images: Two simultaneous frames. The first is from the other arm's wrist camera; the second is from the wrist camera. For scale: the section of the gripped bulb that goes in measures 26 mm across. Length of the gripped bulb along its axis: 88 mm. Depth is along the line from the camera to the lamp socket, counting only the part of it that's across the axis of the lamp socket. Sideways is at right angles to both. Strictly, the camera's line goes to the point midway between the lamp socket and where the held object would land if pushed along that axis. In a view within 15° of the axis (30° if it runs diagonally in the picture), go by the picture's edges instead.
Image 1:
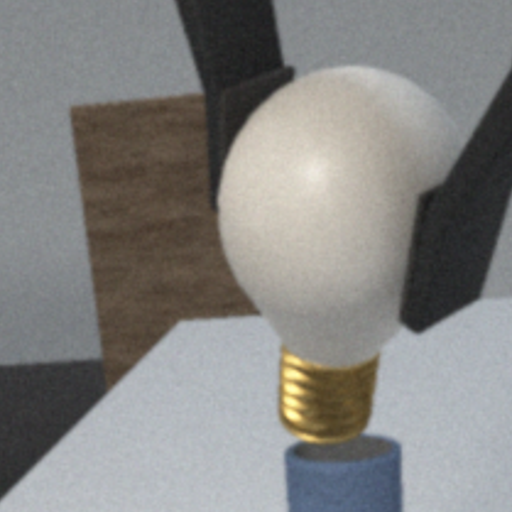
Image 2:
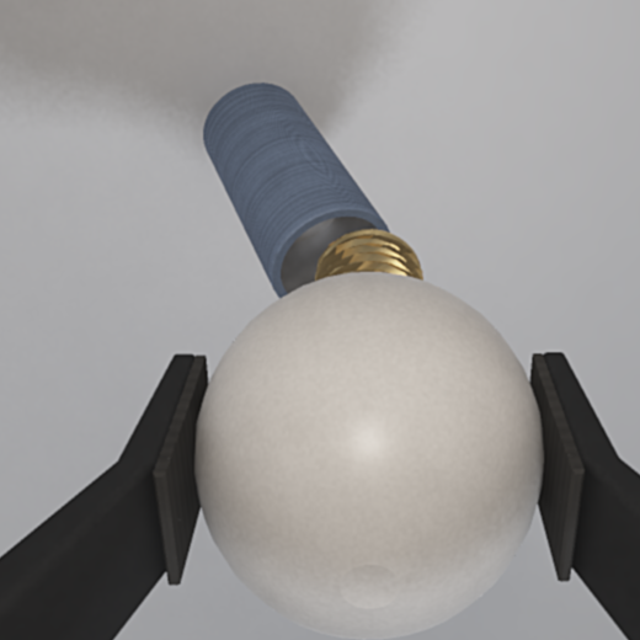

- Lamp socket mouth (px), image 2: (333, 261)
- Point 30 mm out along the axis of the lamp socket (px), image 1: (337, 335)

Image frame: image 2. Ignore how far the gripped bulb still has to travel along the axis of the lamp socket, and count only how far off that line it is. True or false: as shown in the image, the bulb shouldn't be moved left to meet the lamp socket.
False

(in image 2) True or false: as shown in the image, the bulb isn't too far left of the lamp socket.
True
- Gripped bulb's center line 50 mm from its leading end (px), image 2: (369, 407)
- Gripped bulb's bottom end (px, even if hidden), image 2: (369, 275)

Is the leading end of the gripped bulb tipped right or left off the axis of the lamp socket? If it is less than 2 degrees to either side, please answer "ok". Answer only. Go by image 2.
Right

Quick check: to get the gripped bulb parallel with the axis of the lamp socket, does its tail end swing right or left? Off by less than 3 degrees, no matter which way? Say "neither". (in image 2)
Right
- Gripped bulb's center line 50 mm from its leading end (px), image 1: (341, 248)

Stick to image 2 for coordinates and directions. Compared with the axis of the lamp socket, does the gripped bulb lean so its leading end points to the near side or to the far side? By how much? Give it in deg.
Far side, 23 degrees

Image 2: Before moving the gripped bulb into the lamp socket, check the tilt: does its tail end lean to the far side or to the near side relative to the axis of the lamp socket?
Near side
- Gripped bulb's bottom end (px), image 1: (323, 415)
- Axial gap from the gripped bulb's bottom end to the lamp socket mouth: 8.2 mm
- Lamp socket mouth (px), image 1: (342, 448)
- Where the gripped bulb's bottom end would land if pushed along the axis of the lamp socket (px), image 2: (356, 254)
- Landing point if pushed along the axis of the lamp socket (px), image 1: (325, 445)

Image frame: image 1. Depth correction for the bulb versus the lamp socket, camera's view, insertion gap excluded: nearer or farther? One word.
nearer

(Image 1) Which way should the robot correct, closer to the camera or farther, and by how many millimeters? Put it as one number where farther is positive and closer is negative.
-3.9 mm

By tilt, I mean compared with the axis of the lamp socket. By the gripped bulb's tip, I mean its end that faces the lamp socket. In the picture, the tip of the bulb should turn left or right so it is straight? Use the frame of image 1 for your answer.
right

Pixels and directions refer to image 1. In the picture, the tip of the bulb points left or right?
left

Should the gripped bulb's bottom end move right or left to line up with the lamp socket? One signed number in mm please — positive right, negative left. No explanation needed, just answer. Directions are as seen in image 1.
4.7
